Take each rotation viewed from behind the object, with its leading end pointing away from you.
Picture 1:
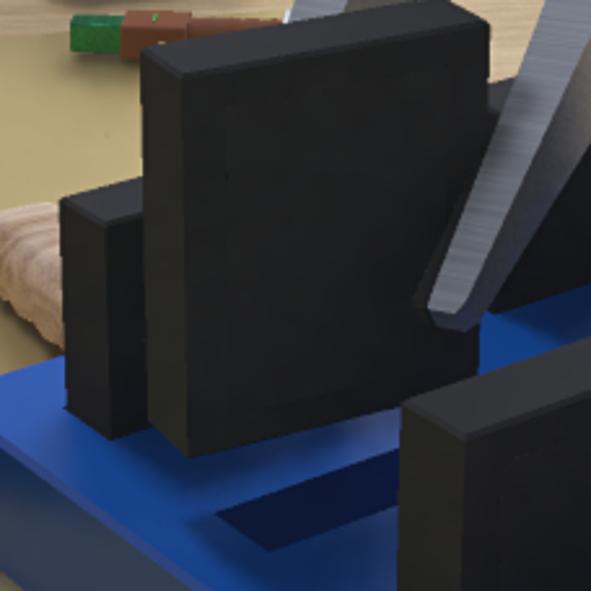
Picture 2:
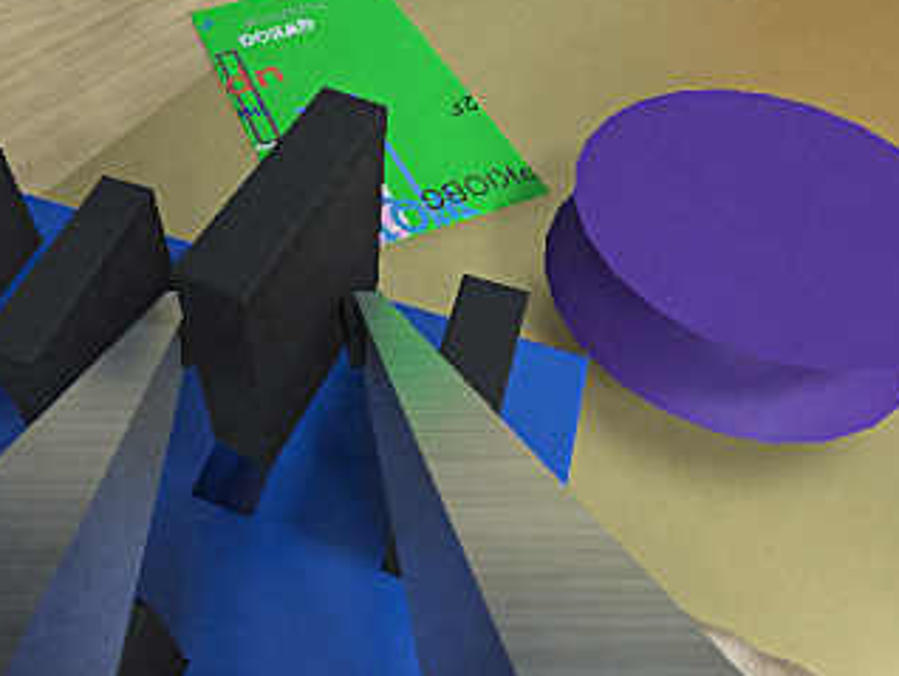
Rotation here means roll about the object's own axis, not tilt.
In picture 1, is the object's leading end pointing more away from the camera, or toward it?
Away
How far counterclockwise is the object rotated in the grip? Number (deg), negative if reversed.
-31
